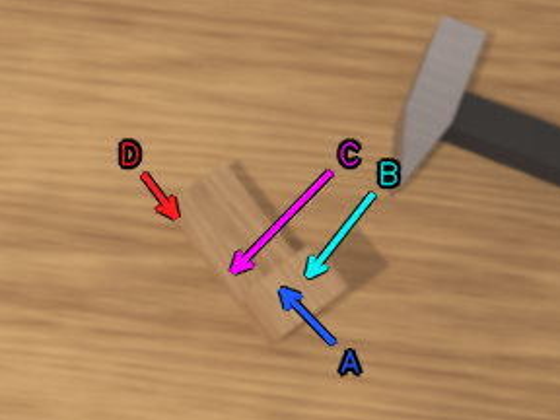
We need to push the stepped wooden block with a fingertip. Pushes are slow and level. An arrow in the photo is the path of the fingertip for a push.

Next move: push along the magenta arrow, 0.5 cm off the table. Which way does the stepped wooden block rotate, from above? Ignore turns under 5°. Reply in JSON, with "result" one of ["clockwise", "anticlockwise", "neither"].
{"result": "anticlockwise"}
